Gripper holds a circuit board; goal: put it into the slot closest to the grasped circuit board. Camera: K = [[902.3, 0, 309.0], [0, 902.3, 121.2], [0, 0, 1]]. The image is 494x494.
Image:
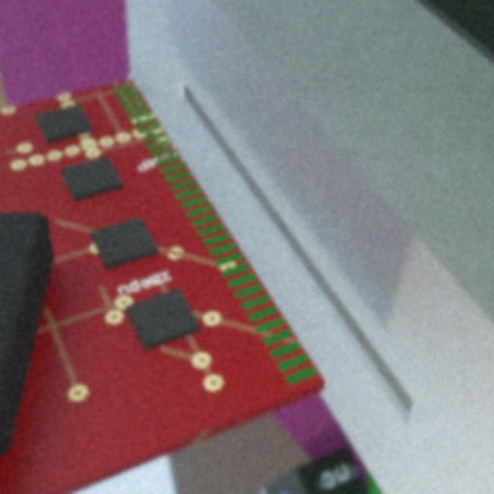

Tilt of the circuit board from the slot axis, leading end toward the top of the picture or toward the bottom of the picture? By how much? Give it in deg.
up, 1°
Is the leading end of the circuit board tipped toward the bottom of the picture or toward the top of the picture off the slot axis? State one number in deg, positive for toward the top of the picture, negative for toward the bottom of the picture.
1
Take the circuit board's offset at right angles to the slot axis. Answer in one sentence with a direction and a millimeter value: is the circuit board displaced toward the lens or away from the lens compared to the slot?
It is displaced 4 mm away from the lens.
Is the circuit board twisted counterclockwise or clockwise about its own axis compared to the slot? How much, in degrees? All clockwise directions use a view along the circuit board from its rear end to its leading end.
0°
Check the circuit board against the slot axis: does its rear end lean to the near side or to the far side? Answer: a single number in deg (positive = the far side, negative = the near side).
1
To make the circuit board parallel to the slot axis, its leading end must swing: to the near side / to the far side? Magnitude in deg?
far side, 1°
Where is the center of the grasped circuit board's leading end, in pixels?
[211, 206]
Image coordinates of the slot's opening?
[272, 218]
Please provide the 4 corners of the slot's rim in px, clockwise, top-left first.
[180, 81], [409, 400], [405, 418], [180, 97]
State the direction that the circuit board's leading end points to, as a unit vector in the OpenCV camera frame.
[0.88, -0.24, 0.40]
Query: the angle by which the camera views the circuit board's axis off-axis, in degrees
74°
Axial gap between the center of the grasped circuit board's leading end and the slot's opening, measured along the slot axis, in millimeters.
6 mm
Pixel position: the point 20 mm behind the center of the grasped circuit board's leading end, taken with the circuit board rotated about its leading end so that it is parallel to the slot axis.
[67, 248]
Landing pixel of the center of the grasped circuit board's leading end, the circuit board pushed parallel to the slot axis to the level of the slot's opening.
[253, 193]
